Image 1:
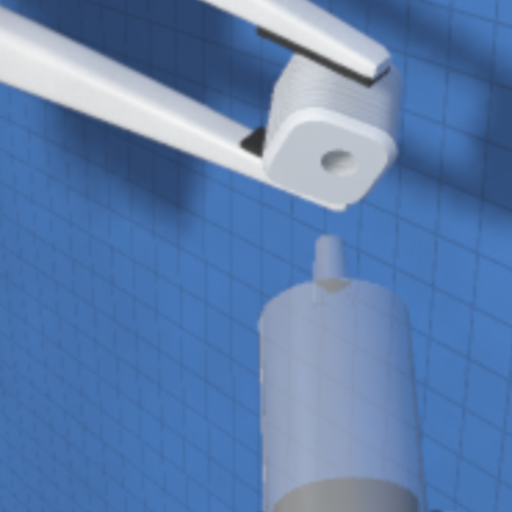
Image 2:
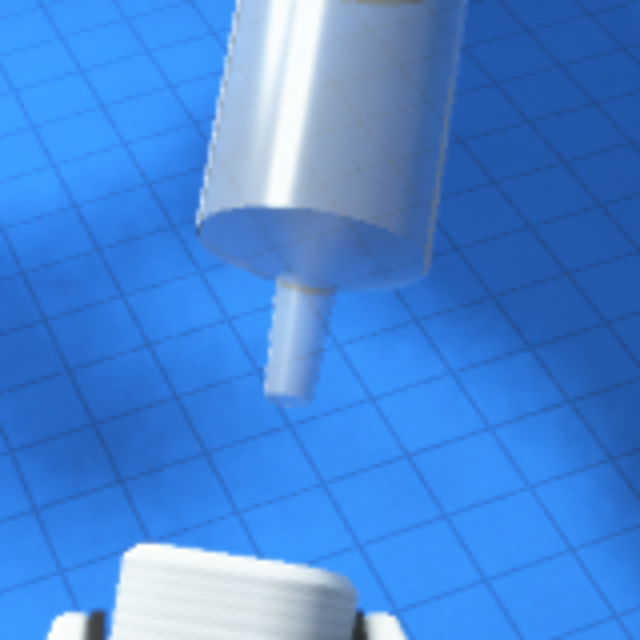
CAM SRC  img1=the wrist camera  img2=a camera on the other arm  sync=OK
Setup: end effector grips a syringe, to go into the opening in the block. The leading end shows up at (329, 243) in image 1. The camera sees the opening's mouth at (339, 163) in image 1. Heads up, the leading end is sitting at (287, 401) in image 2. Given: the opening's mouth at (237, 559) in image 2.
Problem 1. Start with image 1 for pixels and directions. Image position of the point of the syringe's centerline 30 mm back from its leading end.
(341, 429)
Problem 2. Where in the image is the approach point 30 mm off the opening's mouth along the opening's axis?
(319, 329)
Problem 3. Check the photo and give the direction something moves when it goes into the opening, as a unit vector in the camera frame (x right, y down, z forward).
[0.10, -0.87, 0.49]
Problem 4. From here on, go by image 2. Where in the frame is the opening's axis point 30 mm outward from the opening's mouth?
(291, 205)
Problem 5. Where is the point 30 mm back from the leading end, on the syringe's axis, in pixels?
(340, 74)
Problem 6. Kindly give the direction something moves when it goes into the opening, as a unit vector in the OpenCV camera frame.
[-0.15, 0.99, -0.02]
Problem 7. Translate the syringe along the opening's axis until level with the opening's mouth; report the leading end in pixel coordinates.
(262, 563)
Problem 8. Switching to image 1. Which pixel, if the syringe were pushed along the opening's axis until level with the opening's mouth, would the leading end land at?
(338, 172)
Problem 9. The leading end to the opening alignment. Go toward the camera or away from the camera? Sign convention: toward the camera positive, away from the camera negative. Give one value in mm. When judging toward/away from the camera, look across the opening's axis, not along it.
2.1
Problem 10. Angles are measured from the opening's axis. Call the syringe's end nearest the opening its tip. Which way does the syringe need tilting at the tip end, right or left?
Right
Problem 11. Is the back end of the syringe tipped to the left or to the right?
right
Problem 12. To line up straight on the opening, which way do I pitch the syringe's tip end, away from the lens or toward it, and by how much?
Away from the lens, 2°
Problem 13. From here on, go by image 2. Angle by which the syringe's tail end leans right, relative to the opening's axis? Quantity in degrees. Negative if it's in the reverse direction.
1
